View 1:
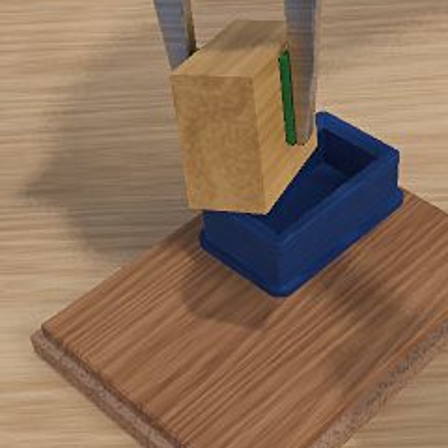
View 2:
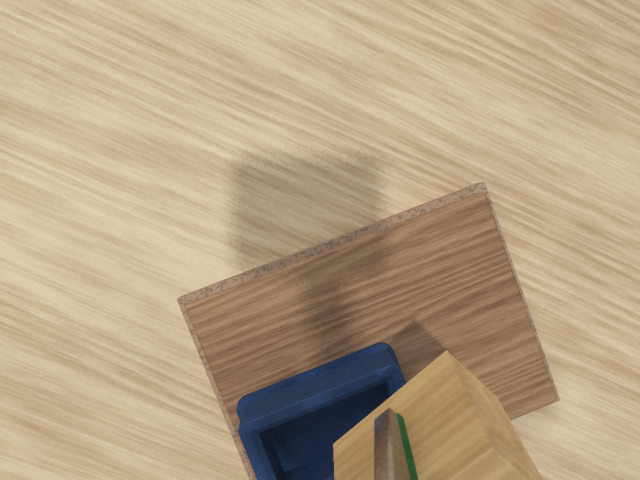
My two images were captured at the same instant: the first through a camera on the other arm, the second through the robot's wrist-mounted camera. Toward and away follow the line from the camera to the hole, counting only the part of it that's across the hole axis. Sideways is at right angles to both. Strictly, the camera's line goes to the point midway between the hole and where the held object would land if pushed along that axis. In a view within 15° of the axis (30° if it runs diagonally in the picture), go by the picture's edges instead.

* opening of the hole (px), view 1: [301, 172]
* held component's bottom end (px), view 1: [256, 176]
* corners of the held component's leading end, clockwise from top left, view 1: [248, 142], [317, 146], [266, 215], [189, 209]
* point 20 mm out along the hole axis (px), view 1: [300, 115]
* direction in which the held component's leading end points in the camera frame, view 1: [0.08, 0.87, 0.48]
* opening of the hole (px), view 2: [335, 441]
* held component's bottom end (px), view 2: [413, 420]
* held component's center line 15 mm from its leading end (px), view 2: [424, 462]
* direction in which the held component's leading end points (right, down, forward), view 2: [0.00, -0.32, 0.95]
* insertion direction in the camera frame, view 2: [-0.07, -0.05, 1.00]
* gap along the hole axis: 17 mm
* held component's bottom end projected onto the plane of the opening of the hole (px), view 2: [398, 397]
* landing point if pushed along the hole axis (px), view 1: [259, 222]

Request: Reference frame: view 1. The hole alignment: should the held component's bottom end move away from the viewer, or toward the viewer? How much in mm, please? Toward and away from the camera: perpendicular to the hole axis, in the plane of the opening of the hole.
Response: away, 20 mm

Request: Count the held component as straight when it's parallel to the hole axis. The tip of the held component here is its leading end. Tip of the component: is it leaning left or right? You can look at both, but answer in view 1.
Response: Right.

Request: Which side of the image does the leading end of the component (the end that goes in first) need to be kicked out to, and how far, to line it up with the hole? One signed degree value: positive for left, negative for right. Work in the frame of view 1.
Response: 2.6°

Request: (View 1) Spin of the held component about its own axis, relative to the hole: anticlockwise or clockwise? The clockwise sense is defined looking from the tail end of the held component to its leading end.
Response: anticlockwise

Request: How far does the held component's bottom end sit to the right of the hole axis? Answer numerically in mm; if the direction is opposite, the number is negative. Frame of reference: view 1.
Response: -12

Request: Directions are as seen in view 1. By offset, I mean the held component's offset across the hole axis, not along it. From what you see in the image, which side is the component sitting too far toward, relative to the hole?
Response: The left

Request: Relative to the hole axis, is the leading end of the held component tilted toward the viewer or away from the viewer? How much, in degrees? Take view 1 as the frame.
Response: toward, 16.2°

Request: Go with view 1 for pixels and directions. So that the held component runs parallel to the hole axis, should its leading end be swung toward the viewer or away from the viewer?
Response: away
